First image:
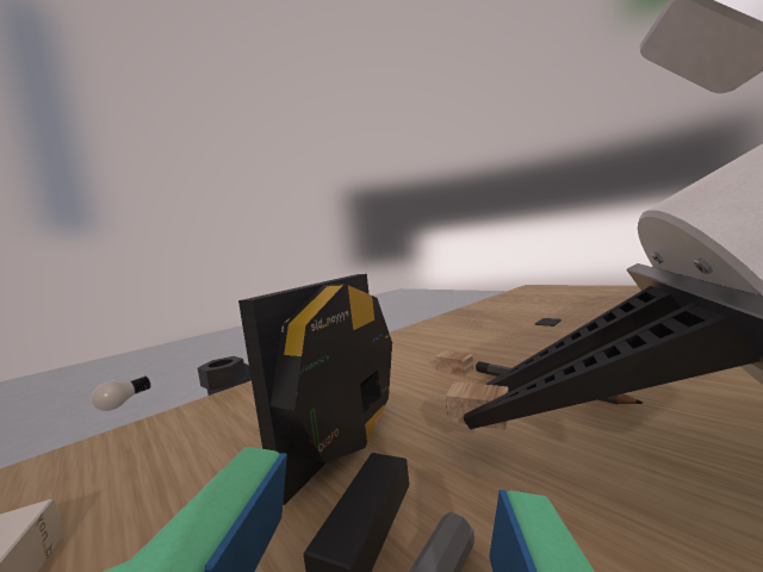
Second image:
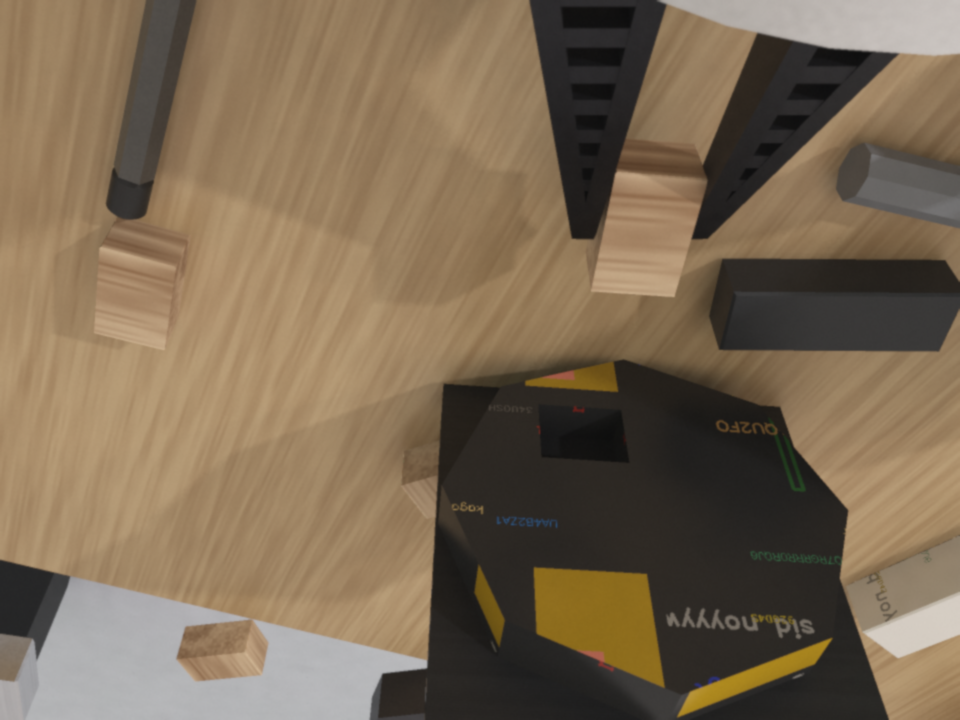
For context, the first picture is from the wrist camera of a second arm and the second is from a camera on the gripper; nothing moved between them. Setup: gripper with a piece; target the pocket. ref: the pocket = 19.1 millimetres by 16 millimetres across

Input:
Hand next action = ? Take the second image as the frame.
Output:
It's lined up and straight, so guide it straight in.
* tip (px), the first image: (451, 400)
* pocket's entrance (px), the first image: (371, 390)
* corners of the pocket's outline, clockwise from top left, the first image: (359, 383), (377, 369), (381, 396), (363, 413)
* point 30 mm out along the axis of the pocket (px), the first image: (423, 397)
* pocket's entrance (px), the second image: (582, 432)
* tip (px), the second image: (628, 274)
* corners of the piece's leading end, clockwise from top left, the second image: (585, 253), (664, 258), (674, 297), (590, 292)
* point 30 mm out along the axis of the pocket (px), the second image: (607, 329)
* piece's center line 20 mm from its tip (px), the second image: (651, 181)
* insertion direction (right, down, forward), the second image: [-0.09, 0.74, 0.67]
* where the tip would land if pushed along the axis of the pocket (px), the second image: (587, 436)
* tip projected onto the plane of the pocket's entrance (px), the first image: (369, 389)
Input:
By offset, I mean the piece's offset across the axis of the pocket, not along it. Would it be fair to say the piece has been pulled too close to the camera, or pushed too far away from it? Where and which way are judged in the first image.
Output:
pulled
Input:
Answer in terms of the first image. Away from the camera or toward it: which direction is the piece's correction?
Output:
Away from the camera.
